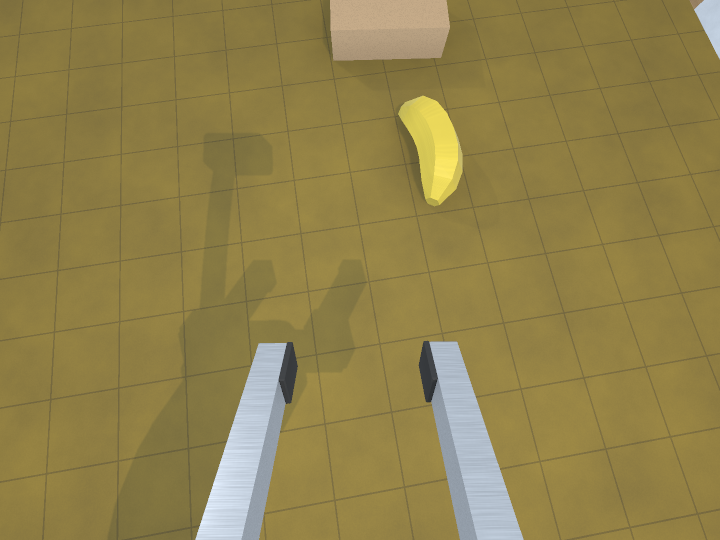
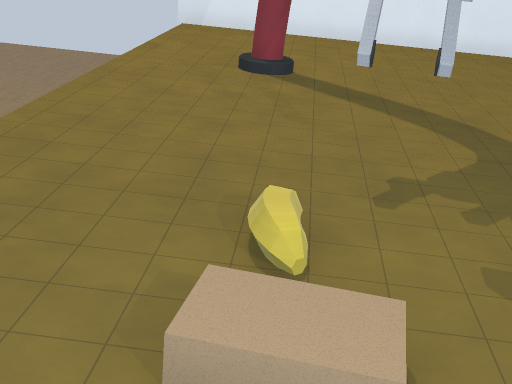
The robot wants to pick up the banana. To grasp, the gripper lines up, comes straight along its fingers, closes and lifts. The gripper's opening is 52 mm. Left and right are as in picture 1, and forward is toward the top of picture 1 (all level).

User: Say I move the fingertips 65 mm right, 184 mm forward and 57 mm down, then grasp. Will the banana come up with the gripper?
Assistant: No
